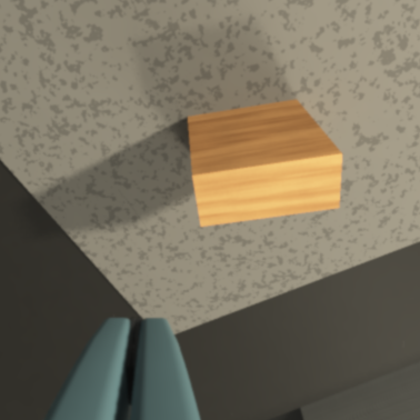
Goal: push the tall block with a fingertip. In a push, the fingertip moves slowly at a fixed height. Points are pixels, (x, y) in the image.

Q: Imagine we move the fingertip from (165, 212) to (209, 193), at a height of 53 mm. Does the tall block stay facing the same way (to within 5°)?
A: Yes
